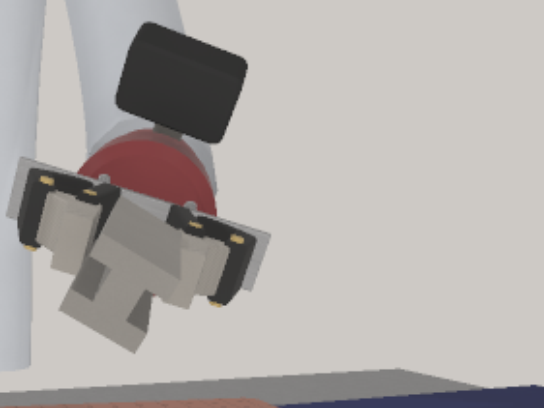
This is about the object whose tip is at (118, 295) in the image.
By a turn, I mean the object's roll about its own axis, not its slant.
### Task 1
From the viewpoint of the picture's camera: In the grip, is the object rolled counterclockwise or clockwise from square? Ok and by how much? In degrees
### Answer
14 deg clockwise
